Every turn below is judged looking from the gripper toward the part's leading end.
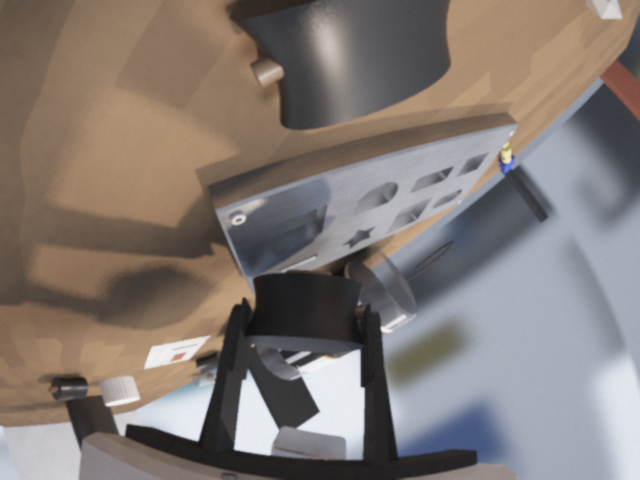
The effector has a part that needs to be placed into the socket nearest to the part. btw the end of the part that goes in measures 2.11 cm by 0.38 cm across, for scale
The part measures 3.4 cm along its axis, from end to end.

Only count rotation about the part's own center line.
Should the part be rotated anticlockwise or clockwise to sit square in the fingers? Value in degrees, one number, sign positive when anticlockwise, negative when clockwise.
0
